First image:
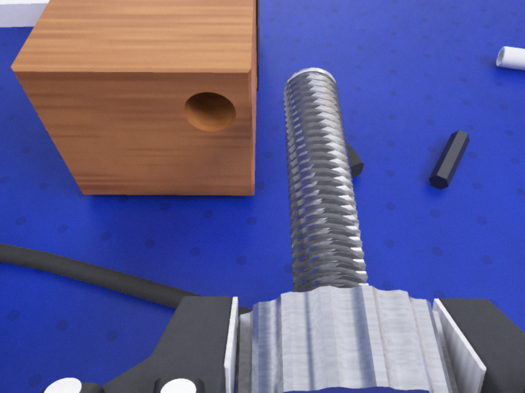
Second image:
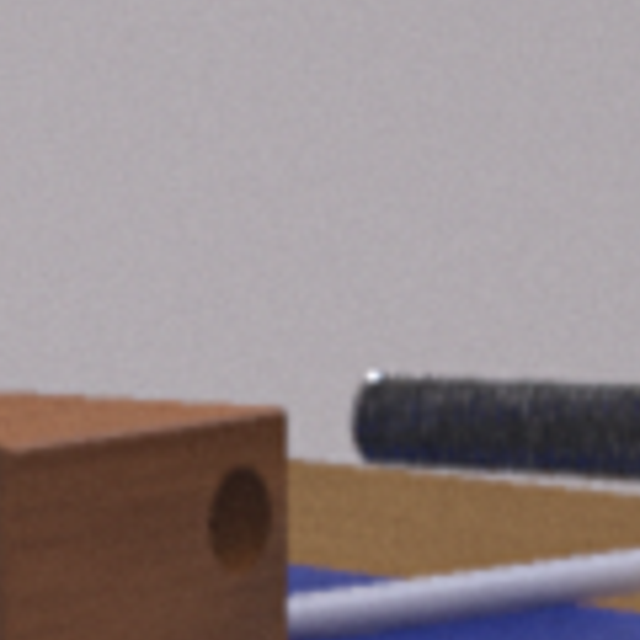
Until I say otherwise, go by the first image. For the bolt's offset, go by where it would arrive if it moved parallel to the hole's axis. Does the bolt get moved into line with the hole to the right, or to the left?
left
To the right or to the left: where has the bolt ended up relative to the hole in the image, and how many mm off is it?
To the right, 31 mm
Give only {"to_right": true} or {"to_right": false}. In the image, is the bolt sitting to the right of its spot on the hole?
{"to_right": true}
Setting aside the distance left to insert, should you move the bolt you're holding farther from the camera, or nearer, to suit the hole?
Farther
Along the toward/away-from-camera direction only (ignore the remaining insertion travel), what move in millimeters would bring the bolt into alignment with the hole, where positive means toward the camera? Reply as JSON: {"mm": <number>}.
{"mm": -15}
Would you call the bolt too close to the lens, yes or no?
Yes
